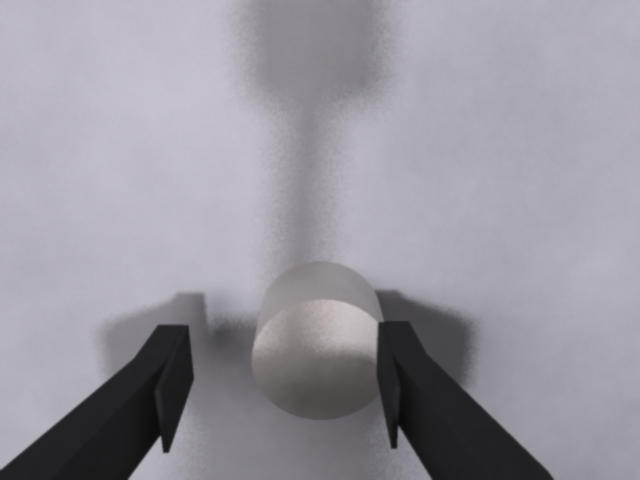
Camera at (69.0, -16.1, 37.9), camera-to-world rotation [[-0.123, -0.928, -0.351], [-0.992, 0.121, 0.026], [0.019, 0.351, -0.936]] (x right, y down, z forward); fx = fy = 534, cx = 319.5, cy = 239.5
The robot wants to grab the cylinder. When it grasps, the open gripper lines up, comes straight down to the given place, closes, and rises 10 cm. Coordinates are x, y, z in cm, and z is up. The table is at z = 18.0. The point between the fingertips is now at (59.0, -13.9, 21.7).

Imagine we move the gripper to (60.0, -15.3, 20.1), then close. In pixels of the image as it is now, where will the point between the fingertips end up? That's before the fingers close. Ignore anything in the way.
(319, 299)

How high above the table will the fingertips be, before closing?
2.1 cm

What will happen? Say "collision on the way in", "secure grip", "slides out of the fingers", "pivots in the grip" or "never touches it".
secure grip
